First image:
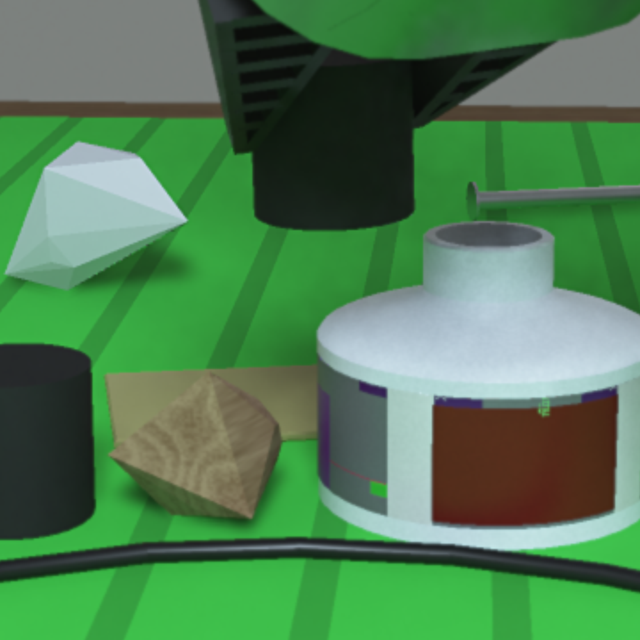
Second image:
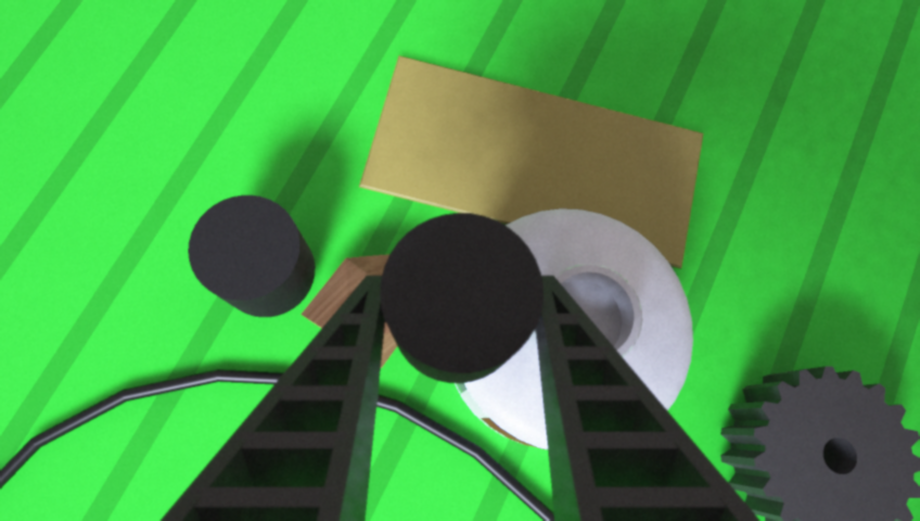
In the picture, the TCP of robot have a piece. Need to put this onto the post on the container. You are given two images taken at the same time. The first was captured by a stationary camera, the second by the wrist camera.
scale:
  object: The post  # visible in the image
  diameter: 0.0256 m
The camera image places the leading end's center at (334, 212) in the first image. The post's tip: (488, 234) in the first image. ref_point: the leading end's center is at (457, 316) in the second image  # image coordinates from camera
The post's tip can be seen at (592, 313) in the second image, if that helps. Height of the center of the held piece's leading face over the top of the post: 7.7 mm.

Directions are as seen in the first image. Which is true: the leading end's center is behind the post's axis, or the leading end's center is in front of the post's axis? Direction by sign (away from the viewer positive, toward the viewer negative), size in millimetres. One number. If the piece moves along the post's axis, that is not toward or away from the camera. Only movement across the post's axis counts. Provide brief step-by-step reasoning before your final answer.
The first image: leading end at (334, 212), post at (488, 234)
The second image: leading end at (457, 316), post at (592, 313)
Let g be the gap along the axis, d the offset away from the first image's camera, and s the offset to the right in the first image
s ≈ -29.6 mm
In the first image it looks 3.7 mm out along the axis: 0.97 g + 0.22 d + 0.01 s = 3.7
In the second image it looks -26.1 mm out along the axis: 0.31 g + 0.79 d + 0.53 s = -26.1
Solving: g = 7.8 mm, d = -16.2 mm
So: -16.2
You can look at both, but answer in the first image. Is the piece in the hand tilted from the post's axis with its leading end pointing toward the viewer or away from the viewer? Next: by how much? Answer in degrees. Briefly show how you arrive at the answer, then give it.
If it were straight, the piece would be seen about 78° from end-on
It's seen about 77° from end-on
Its rear end leans 78 - 77 = 1° toward the viewer, so its leading end points away from the viewer
So: 1° away
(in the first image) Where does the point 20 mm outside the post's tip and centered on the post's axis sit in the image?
(490, 134)
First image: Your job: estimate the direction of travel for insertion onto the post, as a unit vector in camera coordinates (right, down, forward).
[0.01, 0.97, 0.23]
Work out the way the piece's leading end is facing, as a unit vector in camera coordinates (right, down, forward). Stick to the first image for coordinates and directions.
[0.03, 0.97, 0.24]
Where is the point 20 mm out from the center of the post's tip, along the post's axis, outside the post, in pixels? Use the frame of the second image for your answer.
(616, 298)
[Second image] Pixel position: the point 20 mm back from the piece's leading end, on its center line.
(460, 300)
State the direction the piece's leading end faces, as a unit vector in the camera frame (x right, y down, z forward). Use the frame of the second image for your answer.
[-0.04, 0.25, 0.97]
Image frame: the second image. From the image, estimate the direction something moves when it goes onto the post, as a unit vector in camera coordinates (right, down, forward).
[-0.07, 0.24, 0.97]
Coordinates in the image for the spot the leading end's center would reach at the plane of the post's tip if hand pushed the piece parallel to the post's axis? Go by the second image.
(455, 321)
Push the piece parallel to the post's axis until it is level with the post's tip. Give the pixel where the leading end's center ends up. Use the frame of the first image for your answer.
(334, 252)
